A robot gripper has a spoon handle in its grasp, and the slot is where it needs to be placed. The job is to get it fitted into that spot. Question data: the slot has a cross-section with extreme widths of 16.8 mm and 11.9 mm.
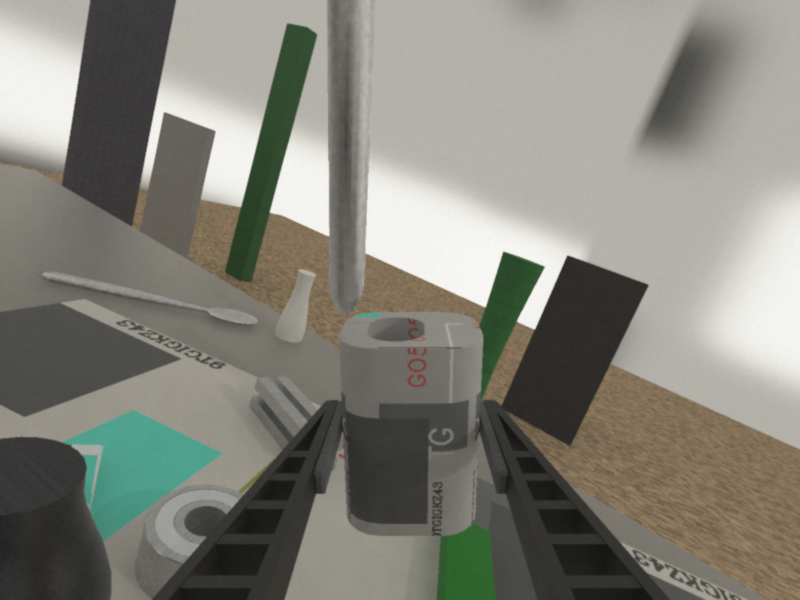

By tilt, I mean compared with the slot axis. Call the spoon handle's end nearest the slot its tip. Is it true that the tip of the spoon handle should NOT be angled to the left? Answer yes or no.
yes
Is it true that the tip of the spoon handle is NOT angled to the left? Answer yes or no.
no
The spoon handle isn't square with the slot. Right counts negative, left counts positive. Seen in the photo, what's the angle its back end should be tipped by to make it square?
3.6°
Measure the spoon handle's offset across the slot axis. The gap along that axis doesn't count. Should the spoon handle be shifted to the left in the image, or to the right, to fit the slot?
It should be shifted to the right.
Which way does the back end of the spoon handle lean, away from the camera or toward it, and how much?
Toward the camera, 16.2 degrees.
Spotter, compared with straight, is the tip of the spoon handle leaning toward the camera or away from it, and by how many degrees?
Away from the camera, 16.2°
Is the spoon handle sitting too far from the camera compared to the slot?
No
